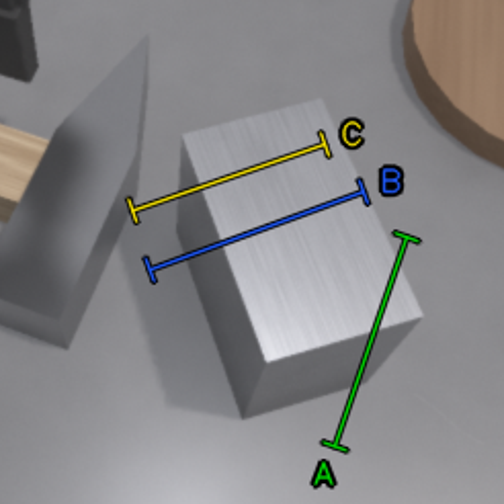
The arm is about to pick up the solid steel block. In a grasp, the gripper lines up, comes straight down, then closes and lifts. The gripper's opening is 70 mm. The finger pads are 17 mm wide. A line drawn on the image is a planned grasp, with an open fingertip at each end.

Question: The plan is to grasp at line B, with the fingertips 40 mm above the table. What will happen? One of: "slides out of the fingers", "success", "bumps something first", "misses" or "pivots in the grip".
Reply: success
